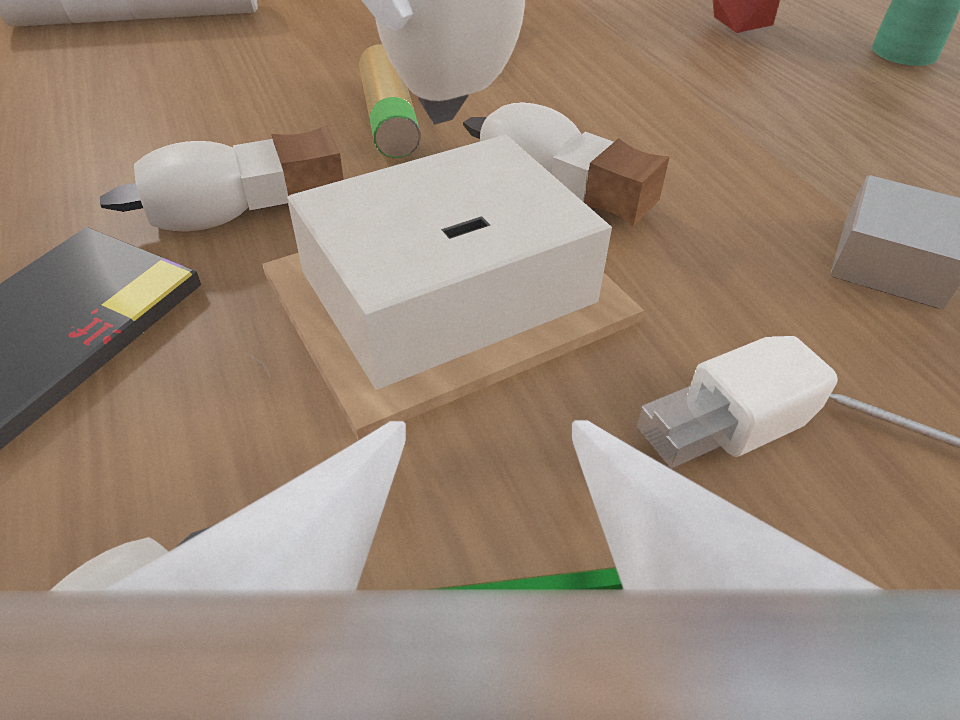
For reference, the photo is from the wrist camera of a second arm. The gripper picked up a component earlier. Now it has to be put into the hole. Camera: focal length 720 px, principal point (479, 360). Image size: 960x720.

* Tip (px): (442, 120)
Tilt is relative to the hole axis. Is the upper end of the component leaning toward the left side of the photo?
No
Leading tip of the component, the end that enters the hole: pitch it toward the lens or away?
Toward the lens
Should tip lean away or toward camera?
toward
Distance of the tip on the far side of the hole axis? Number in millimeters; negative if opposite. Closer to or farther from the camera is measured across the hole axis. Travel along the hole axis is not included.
-3.1
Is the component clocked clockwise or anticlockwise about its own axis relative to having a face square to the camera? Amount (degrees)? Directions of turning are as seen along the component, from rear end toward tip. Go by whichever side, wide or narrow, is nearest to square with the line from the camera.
Anticlockwise, 28°
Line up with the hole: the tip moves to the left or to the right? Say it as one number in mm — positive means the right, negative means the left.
4.5
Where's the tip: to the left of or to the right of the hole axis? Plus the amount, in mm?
Left, 4.5 mm
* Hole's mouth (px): (465, 227)
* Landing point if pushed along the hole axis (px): (444, 236)
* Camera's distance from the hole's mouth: 15.8 cm
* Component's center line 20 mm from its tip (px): (447, 20)
